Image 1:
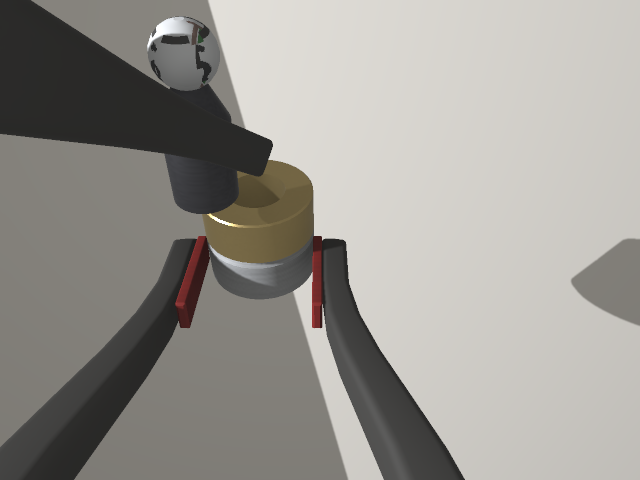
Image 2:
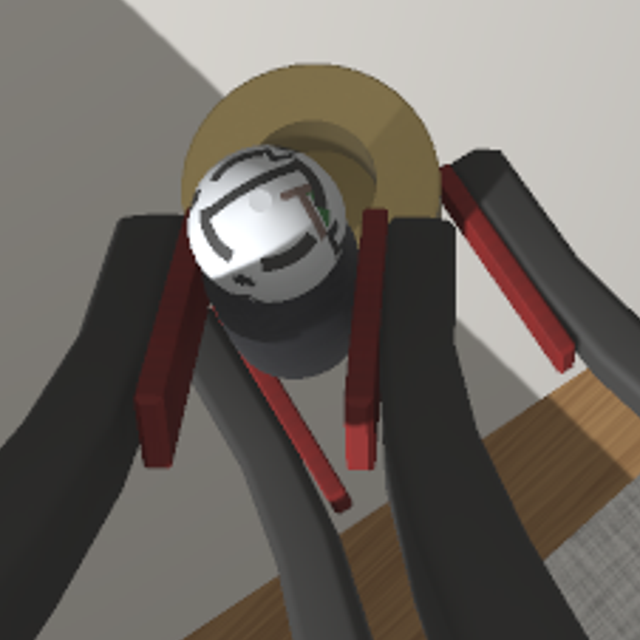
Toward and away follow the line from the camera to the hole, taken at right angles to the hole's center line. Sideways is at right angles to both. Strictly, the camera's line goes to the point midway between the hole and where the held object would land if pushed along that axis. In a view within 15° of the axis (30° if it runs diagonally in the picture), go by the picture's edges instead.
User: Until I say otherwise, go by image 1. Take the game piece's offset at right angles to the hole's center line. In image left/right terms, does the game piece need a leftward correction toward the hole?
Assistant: No
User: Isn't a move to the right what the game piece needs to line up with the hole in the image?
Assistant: Yes
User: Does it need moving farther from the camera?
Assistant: Yes.
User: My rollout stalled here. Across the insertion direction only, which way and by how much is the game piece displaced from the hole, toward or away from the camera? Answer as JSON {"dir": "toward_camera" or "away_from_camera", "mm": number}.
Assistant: {"dir": "toward_camera", "mm": 11}
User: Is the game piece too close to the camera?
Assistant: Yes.
